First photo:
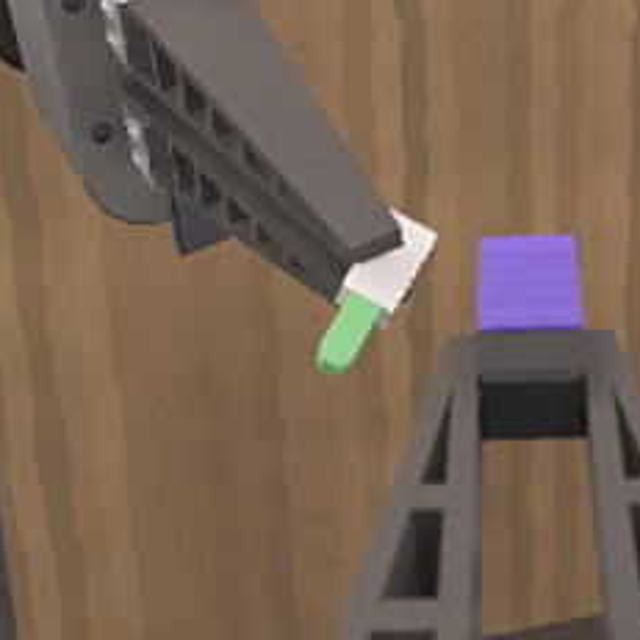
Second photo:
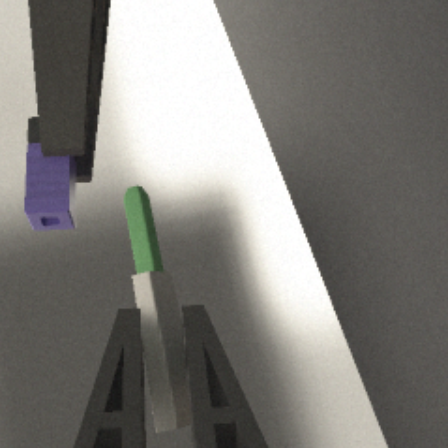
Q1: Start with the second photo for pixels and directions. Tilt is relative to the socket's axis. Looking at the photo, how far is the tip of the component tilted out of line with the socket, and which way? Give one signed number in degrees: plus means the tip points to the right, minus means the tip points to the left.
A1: -9°

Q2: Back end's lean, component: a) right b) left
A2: a

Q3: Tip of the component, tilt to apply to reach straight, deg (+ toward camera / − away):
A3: -10°

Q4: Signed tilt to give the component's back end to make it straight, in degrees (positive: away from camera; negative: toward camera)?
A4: -10°

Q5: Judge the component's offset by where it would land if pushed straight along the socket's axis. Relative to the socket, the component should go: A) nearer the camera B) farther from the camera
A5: B

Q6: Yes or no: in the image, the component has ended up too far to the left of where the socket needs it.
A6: No
